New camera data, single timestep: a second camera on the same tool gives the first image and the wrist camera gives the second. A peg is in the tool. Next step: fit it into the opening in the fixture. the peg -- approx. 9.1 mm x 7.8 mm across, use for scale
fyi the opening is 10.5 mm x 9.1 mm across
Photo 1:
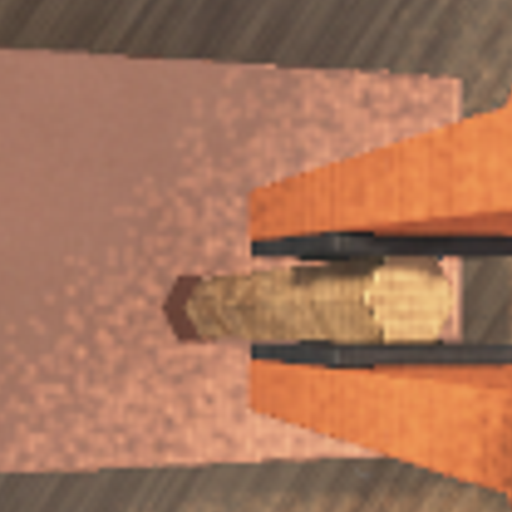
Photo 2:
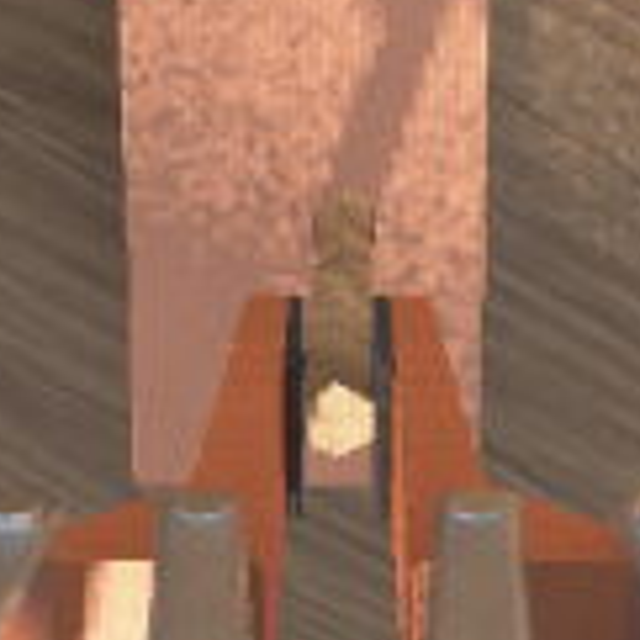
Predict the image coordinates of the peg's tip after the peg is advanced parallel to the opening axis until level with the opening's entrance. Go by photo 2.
(345, 212)
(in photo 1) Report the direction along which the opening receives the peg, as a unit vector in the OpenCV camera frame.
[-0.38, 0.00, 0.92]
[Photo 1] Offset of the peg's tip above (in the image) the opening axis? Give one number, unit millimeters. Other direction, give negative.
0.1
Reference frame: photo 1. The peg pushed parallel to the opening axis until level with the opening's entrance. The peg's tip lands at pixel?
(212, 307)
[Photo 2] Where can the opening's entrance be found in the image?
(345, 225)
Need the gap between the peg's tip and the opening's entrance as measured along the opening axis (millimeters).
2.1 mm
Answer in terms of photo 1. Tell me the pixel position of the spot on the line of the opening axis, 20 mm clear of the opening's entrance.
(248, 309)
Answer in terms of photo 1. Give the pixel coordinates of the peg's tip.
(217, 307)
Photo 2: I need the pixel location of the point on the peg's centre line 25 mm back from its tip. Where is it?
(342, 276)
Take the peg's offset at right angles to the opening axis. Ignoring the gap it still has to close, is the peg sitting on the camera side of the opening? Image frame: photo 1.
No
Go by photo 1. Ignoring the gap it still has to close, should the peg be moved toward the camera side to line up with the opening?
Yes
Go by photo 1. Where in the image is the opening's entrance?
(198, 308)
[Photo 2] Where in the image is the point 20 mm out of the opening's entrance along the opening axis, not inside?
(346, 263)
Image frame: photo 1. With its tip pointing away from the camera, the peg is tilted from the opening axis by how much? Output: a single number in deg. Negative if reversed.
4
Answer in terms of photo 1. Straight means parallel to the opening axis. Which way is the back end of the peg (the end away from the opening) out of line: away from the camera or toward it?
Toward it
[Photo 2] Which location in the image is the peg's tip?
(345, 216)
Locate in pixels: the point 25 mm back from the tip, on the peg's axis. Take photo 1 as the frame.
(271, 305)
